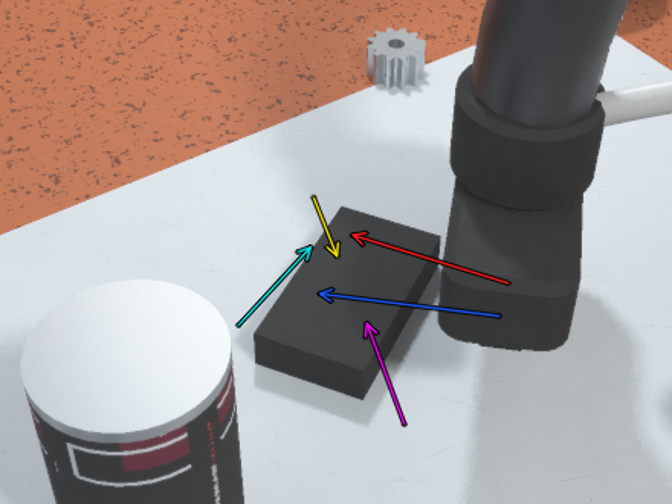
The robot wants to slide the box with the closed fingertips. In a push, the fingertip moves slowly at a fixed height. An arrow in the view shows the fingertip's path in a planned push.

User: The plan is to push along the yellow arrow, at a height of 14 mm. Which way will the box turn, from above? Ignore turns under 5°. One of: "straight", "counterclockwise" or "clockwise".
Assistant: clockwise
